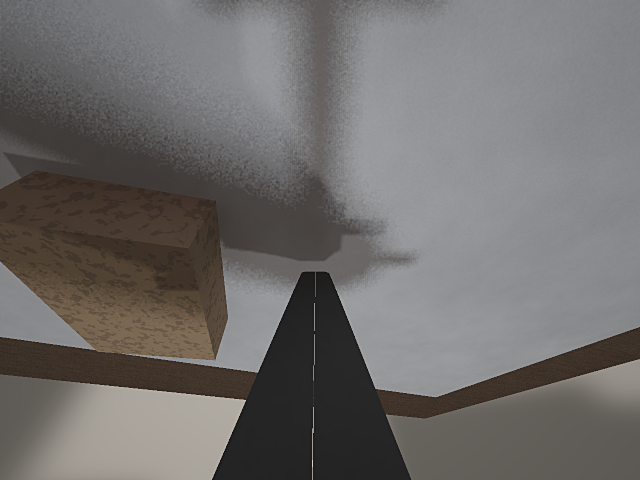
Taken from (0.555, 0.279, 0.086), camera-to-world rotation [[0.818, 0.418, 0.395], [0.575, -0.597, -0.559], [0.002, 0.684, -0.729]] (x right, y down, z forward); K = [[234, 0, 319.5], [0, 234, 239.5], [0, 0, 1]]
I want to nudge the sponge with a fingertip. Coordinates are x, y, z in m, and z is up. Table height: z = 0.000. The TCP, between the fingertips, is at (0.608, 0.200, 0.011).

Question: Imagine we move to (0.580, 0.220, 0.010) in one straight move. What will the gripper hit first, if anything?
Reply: Nothing

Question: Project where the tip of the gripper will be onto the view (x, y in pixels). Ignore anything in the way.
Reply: (287, 225)

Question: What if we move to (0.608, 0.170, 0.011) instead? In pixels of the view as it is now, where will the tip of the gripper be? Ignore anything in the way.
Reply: (286, 302)

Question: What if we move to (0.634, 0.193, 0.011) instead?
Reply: (345, 298)
